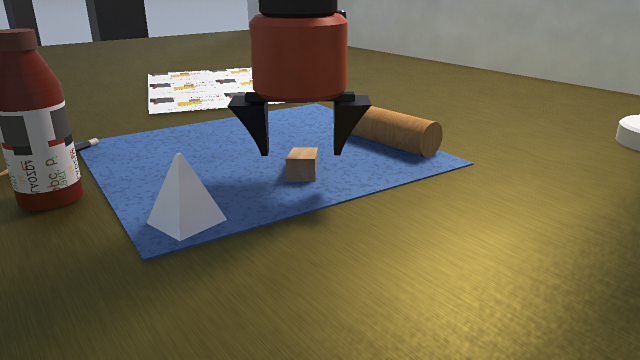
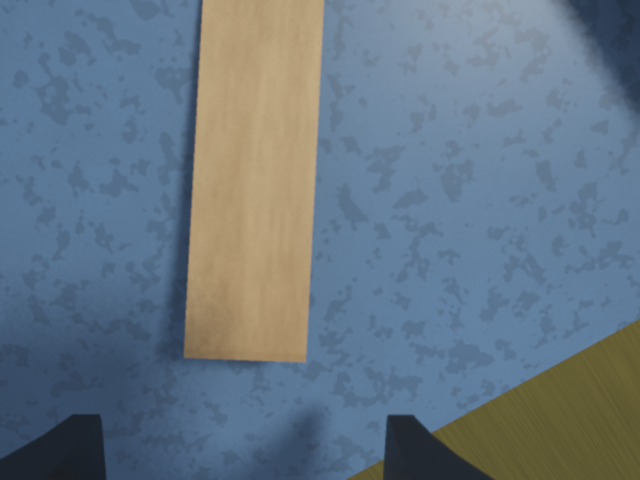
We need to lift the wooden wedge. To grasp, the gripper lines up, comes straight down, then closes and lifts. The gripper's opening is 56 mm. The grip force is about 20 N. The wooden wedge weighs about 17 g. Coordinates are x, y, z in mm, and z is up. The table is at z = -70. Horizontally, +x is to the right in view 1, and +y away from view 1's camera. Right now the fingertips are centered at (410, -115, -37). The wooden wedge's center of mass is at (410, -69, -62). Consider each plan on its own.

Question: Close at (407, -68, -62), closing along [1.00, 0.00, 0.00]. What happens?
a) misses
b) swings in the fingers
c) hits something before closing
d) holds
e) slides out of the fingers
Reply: d

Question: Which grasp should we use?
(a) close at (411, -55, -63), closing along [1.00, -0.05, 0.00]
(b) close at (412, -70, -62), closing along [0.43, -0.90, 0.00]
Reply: (a)

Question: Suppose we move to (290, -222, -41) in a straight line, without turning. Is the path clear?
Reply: No.

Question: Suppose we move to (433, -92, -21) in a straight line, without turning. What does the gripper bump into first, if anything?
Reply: Nothing

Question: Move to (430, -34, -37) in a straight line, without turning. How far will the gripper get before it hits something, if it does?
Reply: All the way

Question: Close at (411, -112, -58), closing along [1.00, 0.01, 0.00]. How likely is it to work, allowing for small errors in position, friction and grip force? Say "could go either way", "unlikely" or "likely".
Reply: unlikely
